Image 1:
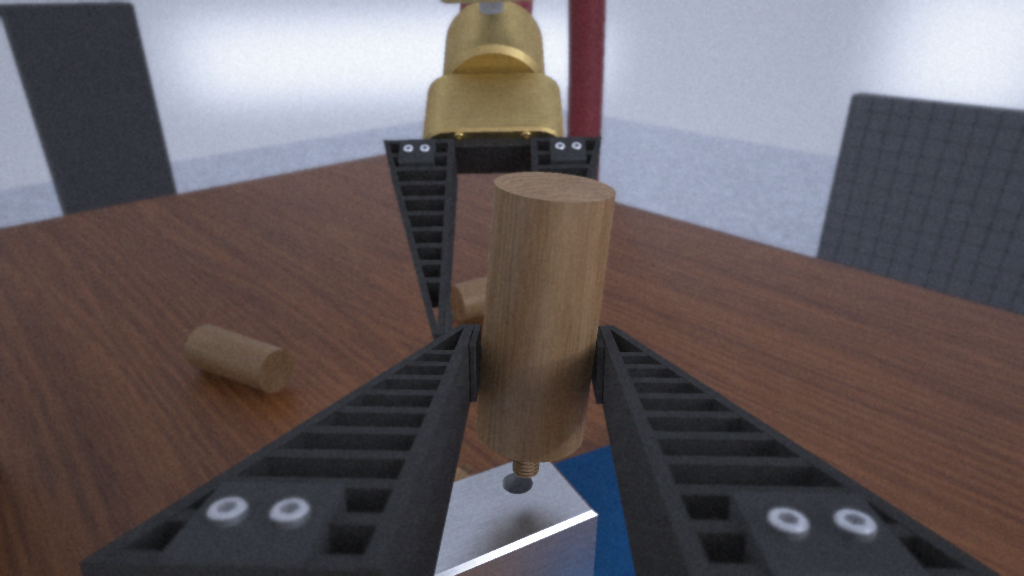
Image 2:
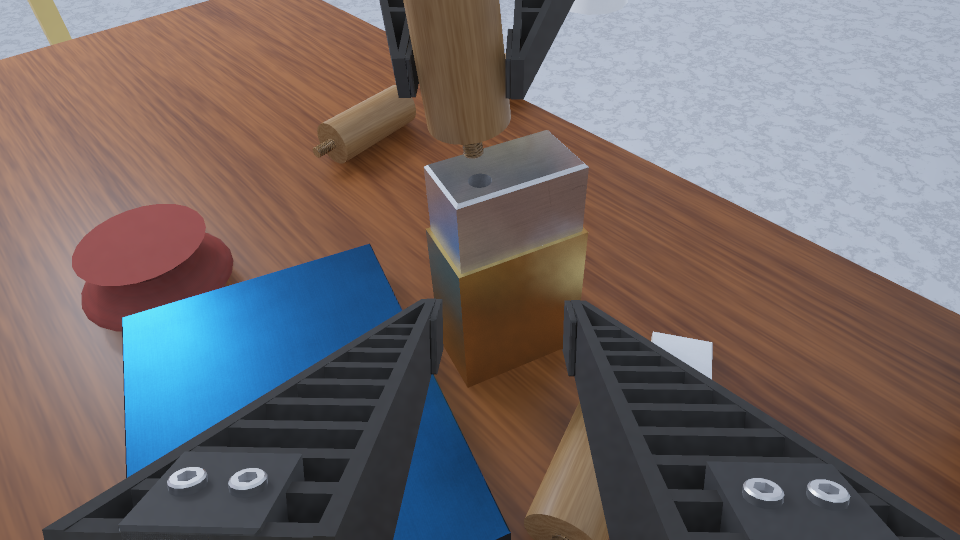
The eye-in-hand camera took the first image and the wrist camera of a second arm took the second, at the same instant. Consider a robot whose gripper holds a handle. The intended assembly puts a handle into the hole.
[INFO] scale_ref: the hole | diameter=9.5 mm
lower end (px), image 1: (525, 470)
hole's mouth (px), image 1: (517, 483)
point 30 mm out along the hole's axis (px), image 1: (517, 401)
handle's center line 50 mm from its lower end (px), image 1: (541, 315)
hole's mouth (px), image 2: (479, 180)
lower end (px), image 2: (473, 153)
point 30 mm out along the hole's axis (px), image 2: (477, 110)
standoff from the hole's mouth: 9.4 mm
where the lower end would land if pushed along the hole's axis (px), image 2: (474, 173)
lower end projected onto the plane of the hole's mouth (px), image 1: (525, 494)
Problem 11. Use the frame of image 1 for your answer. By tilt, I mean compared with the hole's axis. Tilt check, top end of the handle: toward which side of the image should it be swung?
Left
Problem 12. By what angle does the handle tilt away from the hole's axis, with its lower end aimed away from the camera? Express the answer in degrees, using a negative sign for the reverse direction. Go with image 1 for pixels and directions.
-3
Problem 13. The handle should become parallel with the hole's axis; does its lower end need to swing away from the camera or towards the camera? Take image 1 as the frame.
away
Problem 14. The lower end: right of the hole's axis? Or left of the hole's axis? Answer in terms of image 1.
right
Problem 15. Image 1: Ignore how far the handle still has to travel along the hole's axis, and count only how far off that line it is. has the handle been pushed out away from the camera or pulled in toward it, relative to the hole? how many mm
pulled in toward the camera, 4.8 mm
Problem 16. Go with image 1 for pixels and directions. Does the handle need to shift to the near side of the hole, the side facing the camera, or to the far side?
far
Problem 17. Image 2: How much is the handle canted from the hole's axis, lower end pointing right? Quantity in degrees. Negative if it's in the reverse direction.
5
